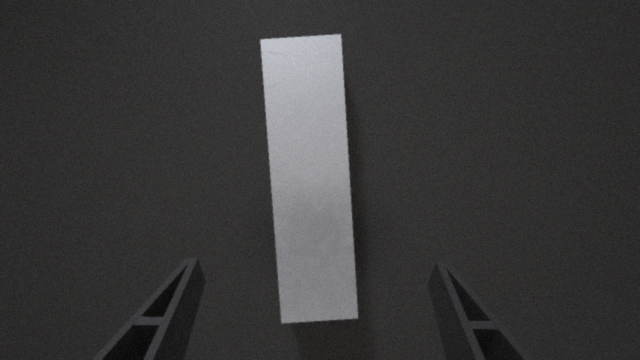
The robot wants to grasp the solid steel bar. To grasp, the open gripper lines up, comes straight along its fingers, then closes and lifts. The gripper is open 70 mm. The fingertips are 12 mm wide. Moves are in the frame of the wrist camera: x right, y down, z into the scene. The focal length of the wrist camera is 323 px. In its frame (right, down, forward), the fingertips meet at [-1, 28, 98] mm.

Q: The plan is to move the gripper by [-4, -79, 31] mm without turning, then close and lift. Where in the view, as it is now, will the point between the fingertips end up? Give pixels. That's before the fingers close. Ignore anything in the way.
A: [308, 53]

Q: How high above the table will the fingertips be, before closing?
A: 45 mm

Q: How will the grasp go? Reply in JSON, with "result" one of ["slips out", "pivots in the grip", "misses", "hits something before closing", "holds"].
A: {"result": "misses"}

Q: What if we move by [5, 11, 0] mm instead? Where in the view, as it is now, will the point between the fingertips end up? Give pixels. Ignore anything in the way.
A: [333, 307]

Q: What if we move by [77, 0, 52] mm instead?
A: [483, 239]
